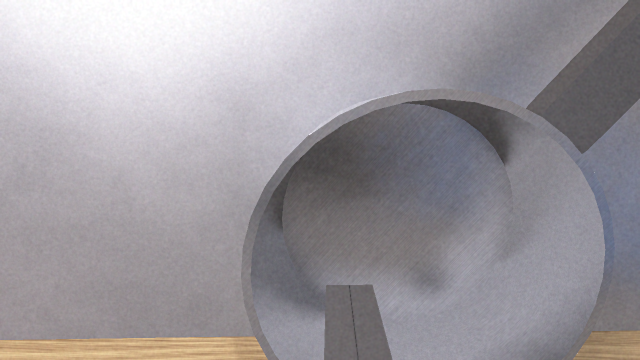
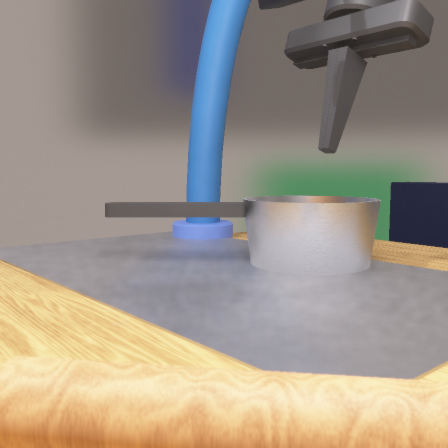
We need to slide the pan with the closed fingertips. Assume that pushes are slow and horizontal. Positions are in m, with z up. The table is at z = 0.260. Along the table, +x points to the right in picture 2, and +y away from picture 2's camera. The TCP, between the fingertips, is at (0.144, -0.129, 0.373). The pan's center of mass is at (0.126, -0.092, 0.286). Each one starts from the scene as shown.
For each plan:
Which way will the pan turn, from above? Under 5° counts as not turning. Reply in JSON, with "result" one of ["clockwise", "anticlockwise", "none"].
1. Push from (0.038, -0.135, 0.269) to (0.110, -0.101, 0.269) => {"result": "none"}
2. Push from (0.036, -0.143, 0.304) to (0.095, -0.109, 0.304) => {"result": "none"}
